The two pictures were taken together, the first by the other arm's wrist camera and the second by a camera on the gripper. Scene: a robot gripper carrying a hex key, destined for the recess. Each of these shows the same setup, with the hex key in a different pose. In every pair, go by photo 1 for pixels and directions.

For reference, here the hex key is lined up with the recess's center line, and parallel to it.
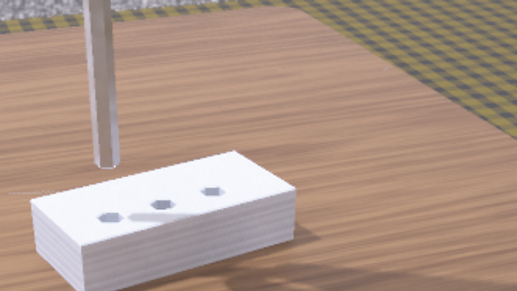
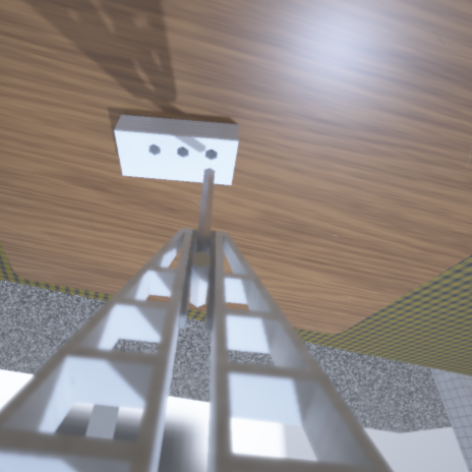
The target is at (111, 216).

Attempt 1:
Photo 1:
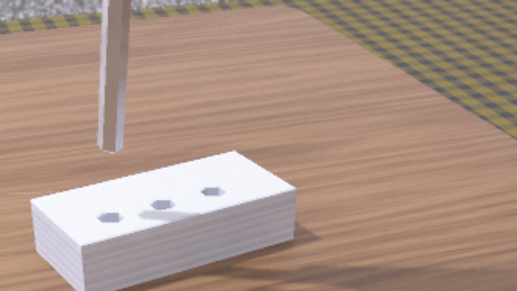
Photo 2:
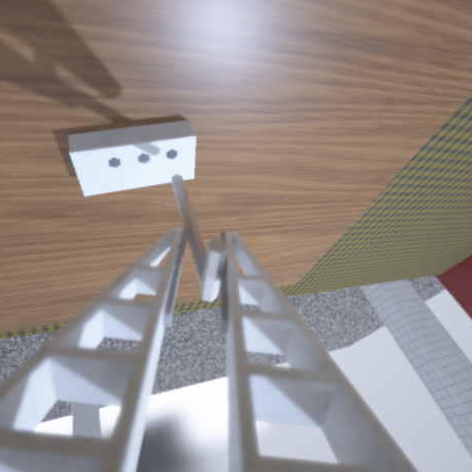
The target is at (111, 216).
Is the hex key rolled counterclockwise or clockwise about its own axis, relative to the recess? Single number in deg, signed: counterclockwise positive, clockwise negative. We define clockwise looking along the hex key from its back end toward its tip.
-4.0
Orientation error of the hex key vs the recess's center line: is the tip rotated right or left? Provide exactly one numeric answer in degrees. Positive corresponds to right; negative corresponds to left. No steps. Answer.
-5.8
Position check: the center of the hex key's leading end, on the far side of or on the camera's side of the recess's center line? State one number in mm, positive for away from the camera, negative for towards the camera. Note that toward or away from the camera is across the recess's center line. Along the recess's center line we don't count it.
1.3

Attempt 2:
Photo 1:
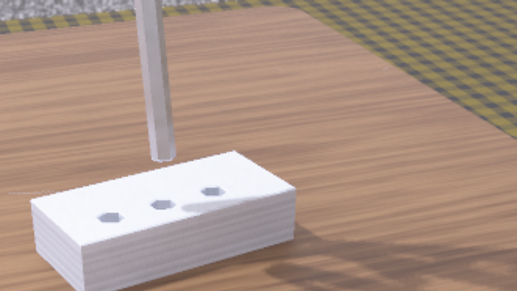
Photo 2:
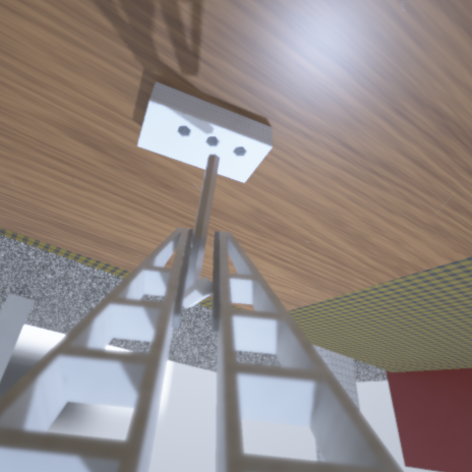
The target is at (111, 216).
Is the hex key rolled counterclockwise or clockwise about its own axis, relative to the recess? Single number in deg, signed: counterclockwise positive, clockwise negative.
4.8
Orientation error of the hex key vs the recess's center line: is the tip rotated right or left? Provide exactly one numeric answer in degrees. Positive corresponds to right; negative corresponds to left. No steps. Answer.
4.1
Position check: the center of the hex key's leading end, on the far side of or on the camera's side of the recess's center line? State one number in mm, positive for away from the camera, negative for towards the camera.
3.5
